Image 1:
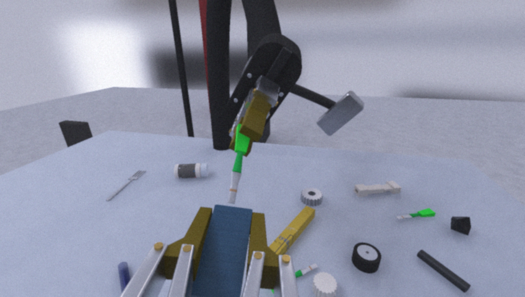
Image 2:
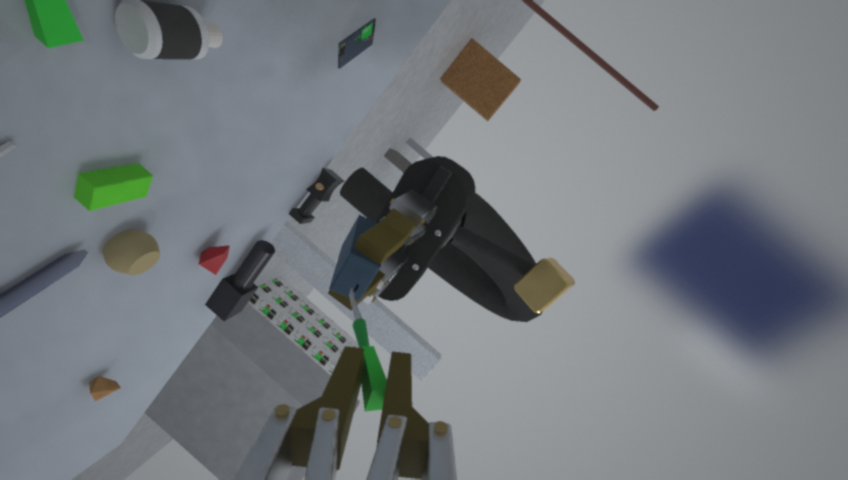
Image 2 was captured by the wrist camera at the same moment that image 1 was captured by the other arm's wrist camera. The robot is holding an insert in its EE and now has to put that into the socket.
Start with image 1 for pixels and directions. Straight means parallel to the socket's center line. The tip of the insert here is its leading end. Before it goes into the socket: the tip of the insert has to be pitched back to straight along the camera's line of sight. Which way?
Toward the lens
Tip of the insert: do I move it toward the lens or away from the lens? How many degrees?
Toward the lens, 17°
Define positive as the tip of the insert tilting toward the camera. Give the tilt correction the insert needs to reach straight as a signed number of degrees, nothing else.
17
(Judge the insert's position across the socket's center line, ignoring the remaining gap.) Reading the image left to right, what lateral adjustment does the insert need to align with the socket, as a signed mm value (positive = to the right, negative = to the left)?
-1.6 mm
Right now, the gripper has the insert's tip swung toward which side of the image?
Right
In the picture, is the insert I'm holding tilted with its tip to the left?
No
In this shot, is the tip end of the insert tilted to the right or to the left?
It's tilted to the right.
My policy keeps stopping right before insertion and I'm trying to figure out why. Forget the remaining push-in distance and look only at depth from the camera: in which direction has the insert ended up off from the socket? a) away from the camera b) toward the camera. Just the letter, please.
a
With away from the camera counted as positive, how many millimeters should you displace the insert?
-2.7 mm
